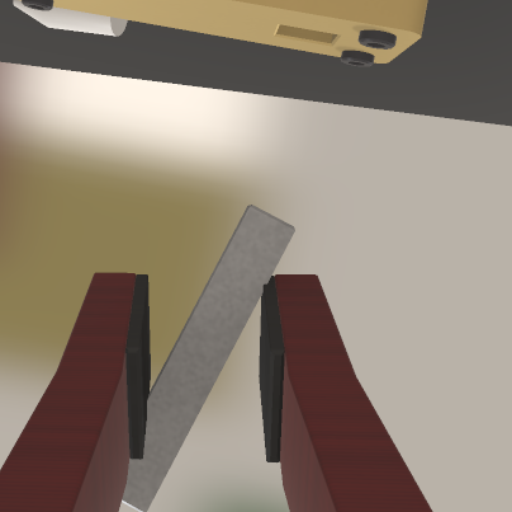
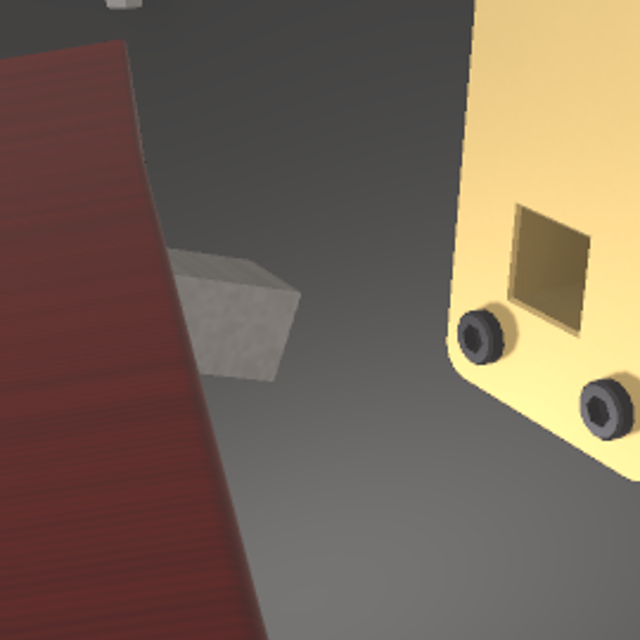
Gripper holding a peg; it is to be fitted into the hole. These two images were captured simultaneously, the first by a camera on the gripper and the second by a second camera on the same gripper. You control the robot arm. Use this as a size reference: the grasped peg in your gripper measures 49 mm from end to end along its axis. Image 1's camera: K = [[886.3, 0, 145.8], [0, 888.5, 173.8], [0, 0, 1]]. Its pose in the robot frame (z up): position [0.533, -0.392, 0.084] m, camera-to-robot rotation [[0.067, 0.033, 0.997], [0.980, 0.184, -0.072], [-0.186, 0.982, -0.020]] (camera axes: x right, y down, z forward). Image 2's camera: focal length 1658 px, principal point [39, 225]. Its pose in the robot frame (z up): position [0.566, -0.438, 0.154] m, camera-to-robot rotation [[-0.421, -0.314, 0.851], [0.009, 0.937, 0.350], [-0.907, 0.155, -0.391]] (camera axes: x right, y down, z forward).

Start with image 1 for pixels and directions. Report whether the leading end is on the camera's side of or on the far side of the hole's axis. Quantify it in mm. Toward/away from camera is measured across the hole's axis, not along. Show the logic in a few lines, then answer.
Image 1: leading end at [272, 215], hole at [306, 35]
Image 2: leading end at [266, 320], hole at [547, 269]
Let g be the gap along the axis, d the offset away from image 1's camera, and s the offset to the right in image 1
s ≈ -0.1 mm
In image 1 it looks 28.0 mm out along the axis: 0.98 g + 0.2 d = 28.0
In image 2 it looks 22.7 mm out along the axis: 0.77 g + 0.58 d + 0.25 s = 22.7
Solving: g = 28.2 mm, d = 1.7 mm
=> 1.7 mm to the far side
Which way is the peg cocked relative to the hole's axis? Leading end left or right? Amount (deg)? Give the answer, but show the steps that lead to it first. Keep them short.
Leading end at [272, 215]
30 mm back along its center line: [182, 385]
If it were straight, that would be at [236, 405]
The difference has a component of 57.0 px left
At about 6.45 px/mm, that's 57.0 / 6.45 = 8.8 mm
Its tail end leans asin(8.8 / 30) = 17° that way, so its leading end points right
=> 17° right
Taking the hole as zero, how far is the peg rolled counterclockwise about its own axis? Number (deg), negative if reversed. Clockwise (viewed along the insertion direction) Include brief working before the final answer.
Across its leading end, its midline runs from [252, 204] to [291, 225]
Matched to the hole, that would run from [252, 204] to [291, 225]
So it's rolled about 0°
=> 0
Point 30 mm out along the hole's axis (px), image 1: [270, 226]
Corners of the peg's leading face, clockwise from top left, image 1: [251, 204], [253, 205], [293, 226], [289, 224]
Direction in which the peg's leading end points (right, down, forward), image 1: [0.47, -0.88, -0.02]
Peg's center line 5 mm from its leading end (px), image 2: [216, 314]
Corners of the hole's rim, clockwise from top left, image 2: [518, 207], [587, 239], [576, 333], [509, 298]
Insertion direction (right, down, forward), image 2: [0.91, -0.16, 0.39]
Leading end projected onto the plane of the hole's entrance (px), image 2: [535, 264]
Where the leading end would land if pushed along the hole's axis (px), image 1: [305, 37]
